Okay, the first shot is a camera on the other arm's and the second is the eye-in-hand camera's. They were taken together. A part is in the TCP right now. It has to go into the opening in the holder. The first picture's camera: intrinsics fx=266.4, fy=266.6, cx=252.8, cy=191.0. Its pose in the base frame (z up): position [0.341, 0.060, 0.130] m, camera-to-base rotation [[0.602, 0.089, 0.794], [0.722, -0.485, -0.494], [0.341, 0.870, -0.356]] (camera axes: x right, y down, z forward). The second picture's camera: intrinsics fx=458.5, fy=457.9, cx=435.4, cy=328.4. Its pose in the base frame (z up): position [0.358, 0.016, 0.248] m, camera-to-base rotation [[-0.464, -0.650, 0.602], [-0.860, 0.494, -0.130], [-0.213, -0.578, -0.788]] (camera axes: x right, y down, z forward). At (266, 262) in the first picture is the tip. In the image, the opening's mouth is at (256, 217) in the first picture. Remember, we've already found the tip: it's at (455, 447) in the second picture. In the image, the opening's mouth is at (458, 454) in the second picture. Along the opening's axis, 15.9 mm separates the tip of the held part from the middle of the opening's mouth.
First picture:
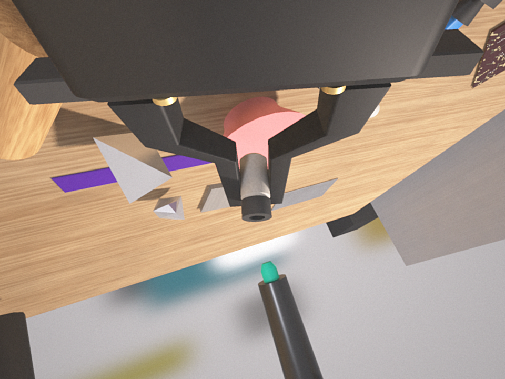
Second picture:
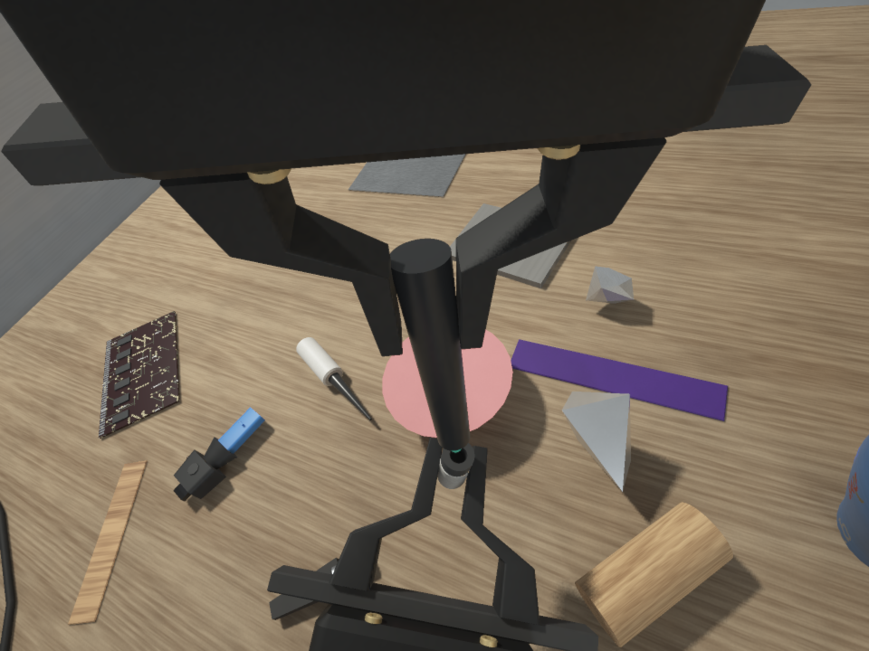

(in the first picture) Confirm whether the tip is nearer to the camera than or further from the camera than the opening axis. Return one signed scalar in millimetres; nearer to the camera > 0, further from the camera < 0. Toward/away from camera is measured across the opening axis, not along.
4

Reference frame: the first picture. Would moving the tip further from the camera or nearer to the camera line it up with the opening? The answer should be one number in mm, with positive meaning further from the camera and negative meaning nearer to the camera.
4

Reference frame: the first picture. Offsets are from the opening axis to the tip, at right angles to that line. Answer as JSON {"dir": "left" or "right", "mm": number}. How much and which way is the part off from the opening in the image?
{"dir": "right", "mm": 2}

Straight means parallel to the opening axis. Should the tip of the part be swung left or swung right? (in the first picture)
It should be swung right.

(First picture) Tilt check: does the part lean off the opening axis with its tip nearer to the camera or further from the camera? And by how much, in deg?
nearer, 14°

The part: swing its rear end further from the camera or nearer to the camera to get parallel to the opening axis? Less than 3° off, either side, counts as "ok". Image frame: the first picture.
nearer

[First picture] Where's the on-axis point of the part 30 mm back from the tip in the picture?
(297, 359)

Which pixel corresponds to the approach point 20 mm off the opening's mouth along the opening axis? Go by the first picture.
(260, 277)

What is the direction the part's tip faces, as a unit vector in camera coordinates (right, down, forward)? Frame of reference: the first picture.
[-0.31, -0.94, 0.13]

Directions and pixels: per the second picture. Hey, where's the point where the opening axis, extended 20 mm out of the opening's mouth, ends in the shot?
(466, 432)

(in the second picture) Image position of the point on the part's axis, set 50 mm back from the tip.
(431, 317)

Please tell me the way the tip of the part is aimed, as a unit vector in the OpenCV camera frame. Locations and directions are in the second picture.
[0.14, 0.75, 0.65]

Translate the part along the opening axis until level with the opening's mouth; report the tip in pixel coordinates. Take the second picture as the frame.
(450, 464)

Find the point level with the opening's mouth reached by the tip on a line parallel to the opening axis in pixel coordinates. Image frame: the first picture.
(262, 214)
